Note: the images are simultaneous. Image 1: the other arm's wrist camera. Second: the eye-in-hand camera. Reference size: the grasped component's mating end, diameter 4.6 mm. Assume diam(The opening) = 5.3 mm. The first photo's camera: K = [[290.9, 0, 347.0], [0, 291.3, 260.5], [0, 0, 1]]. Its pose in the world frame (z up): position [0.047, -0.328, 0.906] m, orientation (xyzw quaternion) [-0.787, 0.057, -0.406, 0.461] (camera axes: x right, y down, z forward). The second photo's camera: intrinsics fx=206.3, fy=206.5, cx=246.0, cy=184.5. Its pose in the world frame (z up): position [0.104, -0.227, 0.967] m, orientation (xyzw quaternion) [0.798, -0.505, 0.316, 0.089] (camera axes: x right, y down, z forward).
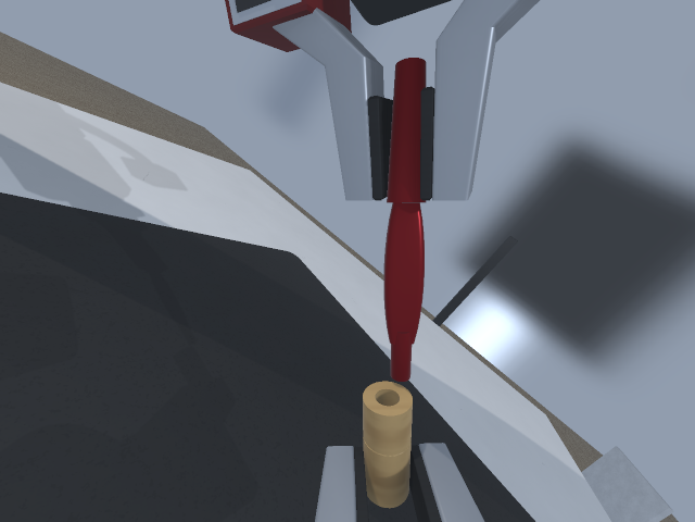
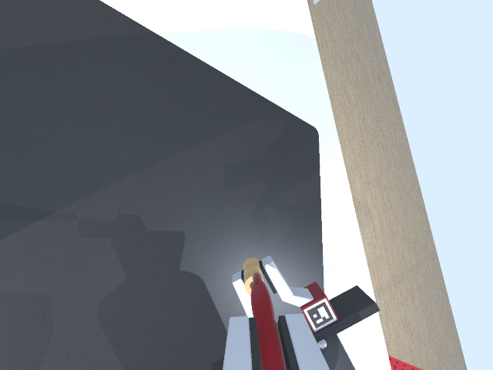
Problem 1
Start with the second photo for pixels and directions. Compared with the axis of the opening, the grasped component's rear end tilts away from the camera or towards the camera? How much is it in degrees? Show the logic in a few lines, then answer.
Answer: If it were straight, the grasped component would be seen about 28° from end-on
It's seen about 25° from end-on
Its rear end leans 28 - 25 = 3° towards the camera, so its tip points away from the camera
=> Towards, 3°
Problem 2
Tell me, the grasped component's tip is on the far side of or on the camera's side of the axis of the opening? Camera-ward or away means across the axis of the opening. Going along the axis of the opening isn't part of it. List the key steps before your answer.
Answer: The second photo: tip at (256, 276), opening at (254, 285)
The first photo: tip at (400, 376), opening at (387, 397)
Let g be the gap along the axis, d the offset away from the second photo's camera, and s the offset to the right in the second photo
s ≈ 2.0 mm
In the second photo it looks -4.1 mm out along the axis: 0.5 g + 0.87 d - 0.01 s = -4.1
In the first photo it looks 4.6 mm out along the axis: 0.78 g - 0.62 d - 0.1 s = 4.6
Solving: g = 1.7 mm, d = -5.6 mm
=> Camera's side
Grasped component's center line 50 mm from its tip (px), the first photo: (407, 145)
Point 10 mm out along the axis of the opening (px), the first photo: (388, 355)
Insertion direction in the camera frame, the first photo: [0.02, 0.97, 0.24]
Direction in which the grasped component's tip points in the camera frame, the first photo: [0.00, 0.98, 0.18]
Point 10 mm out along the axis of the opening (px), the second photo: (256, 297)
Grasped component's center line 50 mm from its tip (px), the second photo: (271, 356)
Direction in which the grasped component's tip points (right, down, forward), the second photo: [-0.03, -0.01, 1.00]
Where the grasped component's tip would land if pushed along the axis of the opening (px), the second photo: (256, 274)
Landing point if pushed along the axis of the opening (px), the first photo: (400, 382)
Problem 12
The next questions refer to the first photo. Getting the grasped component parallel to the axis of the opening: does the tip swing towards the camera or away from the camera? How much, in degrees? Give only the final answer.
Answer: Away, 3°
